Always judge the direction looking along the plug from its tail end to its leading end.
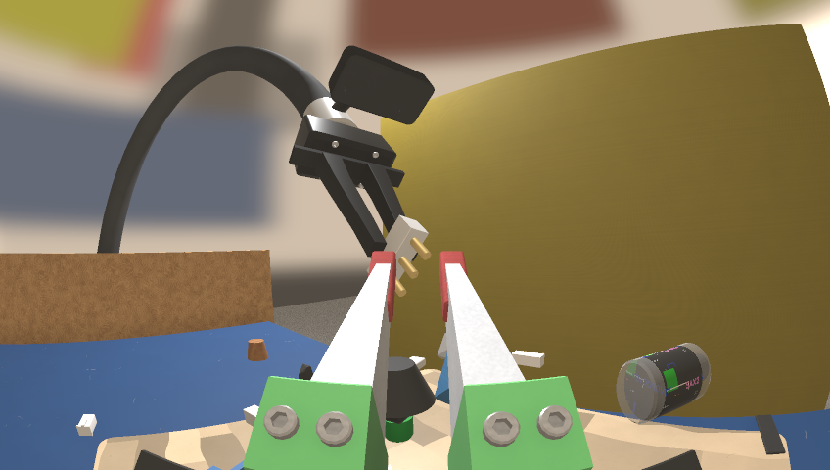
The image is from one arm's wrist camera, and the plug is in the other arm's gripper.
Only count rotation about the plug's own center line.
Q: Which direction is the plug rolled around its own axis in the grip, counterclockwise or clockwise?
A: Counterclockwise
